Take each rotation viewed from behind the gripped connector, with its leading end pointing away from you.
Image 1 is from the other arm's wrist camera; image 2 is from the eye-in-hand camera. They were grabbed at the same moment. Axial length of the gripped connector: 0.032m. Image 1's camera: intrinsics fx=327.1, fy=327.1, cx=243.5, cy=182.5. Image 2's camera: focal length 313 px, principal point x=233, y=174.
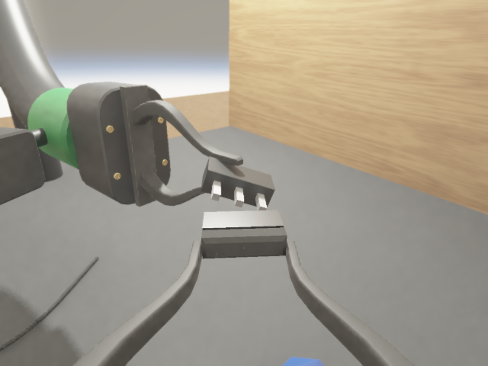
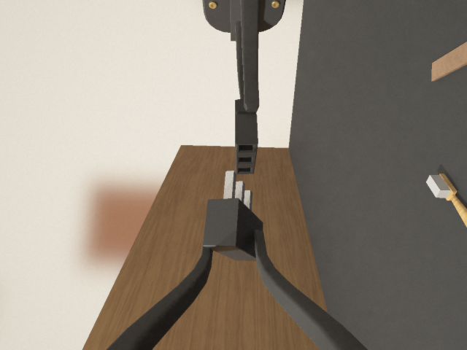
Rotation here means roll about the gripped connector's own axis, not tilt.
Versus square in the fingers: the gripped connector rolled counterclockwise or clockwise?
counterclockwise
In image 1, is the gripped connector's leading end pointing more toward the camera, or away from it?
toward
